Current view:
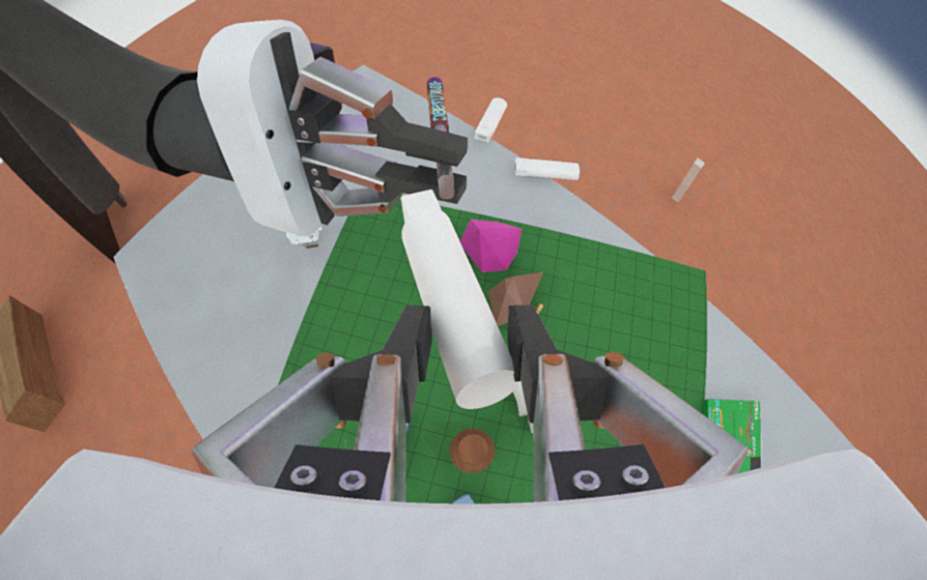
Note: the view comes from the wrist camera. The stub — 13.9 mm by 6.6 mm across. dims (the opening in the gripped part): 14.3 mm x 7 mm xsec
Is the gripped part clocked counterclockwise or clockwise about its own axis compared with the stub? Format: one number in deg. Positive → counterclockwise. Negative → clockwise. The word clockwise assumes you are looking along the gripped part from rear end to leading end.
0
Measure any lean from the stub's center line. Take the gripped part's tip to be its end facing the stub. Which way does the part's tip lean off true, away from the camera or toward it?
Away
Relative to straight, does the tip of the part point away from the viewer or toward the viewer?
away
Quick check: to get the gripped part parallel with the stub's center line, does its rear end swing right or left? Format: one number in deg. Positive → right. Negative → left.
-12
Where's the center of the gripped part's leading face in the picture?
[419, 211]
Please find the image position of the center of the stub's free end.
[446, 187]
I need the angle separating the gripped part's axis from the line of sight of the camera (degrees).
41°
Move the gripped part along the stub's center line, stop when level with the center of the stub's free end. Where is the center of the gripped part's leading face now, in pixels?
[418, 192]
